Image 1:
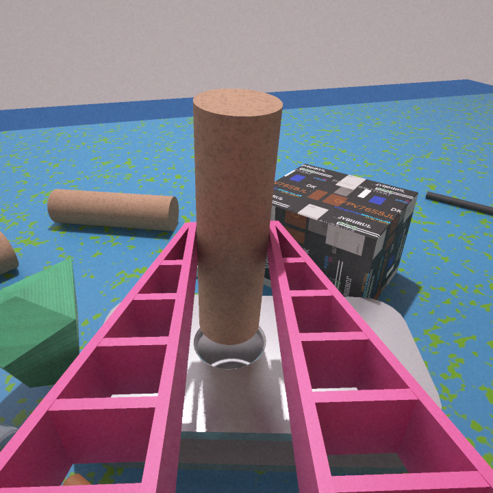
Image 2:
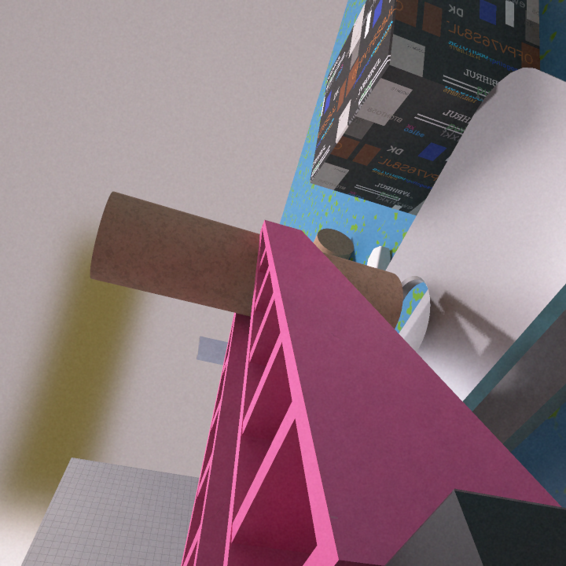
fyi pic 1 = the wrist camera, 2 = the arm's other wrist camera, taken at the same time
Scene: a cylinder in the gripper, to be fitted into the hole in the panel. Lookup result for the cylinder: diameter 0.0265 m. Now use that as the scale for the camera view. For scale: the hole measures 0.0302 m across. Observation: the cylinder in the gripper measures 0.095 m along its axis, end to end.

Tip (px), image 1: (229, 321)
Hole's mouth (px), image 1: (229, 340)
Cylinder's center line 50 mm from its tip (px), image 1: (233, 227)
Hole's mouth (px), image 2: (403, 320)
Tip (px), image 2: (381, 308)
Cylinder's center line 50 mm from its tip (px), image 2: (246, 273)
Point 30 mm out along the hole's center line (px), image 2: (323, 300)
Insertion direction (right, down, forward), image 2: [0.95, 0.24, 0.20]
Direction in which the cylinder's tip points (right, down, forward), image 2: [0.93, 0.24, 0.28]
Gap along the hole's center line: 8 mm
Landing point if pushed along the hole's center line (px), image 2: (400, 313)
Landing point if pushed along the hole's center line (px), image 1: (229, 333)
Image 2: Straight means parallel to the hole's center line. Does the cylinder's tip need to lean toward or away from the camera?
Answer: It needs to lean toward the camera.
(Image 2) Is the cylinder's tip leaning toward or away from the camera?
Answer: It's leaning away from the camera.
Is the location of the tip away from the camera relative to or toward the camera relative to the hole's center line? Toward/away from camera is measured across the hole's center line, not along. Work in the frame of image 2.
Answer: Away
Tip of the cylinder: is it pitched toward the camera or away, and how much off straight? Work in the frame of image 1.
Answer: Away, 4°
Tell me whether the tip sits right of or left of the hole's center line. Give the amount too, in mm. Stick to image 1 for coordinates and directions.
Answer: 0 mm
